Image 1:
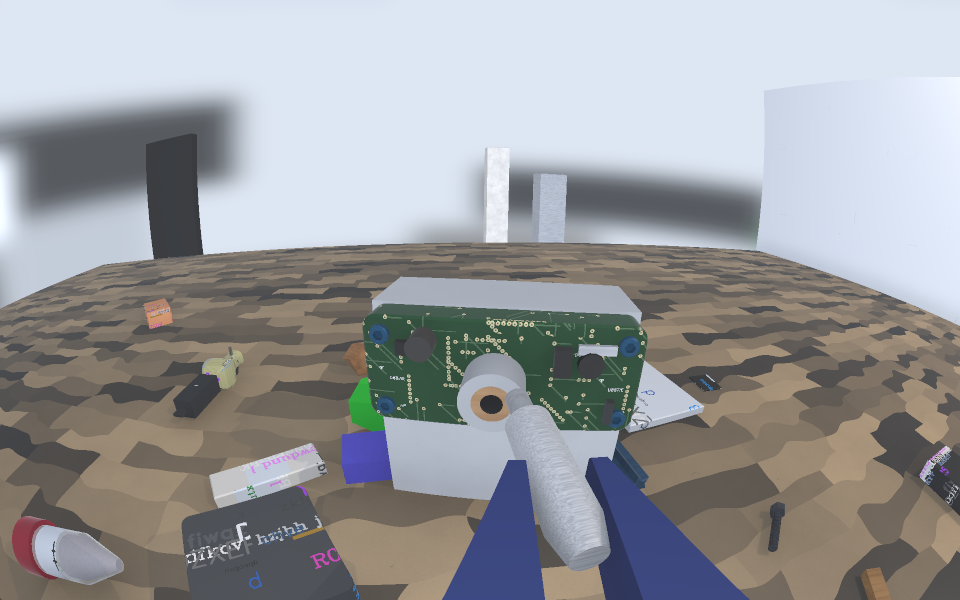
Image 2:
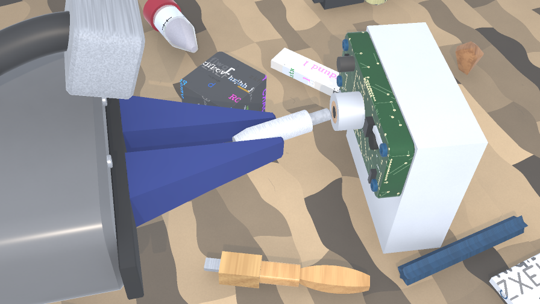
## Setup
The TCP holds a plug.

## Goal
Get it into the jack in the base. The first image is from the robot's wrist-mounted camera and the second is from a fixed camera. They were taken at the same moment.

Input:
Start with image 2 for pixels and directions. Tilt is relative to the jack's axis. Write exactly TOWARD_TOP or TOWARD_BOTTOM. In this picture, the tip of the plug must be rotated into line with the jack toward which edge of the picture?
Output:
TOWARD_BOTTOM
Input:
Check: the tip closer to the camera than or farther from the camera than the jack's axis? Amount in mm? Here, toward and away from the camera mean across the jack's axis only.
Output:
closer, 8 mm
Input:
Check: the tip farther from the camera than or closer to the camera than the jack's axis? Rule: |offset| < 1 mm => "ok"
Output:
closer
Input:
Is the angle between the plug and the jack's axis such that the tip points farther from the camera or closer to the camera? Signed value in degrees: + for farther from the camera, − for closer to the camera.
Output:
10
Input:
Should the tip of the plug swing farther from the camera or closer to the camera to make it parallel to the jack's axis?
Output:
closer
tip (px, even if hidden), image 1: [515, 396]
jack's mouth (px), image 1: [491, 404]
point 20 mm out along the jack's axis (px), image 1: [483, 455]
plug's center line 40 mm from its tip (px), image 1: [577, 531]
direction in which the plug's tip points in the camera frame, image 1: [-0.17, -0.33, 0.93]
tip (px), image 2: [329, 113]
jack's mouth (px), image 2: [334, 112]
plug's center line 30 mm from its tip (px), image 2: [268, 133]
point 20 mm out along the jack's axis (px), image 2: [291, 115]
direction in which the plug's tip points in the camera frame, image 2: [0.91, -0.30, 0.27]
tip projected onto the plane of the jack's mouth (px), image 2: [338, 112]
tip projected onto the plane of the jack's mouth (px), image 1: [516, 387]
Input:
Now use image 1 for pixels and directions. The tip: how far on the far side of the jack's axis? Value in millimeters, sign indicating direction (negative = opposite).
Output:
-6
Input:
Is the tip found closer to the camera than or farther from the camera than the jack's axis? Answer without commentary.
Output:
closer
